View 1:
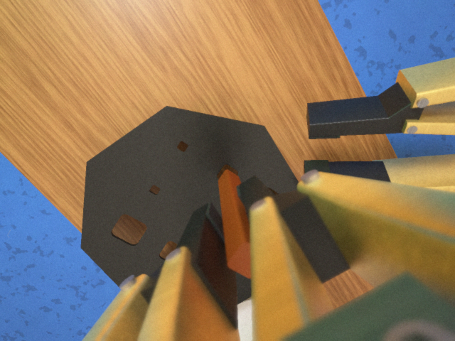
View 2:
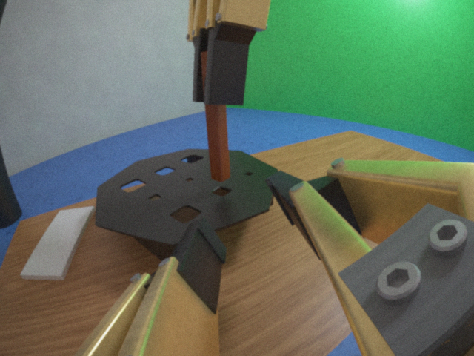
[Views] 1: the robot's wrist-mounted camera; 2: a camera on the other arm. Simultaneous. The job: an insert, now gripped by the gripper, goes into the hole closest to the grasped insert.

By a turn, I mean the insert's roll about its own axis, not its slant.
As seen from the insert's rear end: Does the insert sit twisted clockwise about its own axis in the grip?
No
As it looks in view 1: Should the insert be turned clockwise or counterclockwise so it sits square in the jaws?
Clockwise
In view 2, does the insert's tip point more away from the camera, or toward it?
Away
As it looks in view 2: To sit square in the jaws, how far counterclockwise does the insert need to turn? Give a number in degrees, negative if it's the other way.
-24.7
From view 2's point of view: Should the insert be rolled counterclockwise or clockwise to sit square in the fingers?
Clockwise
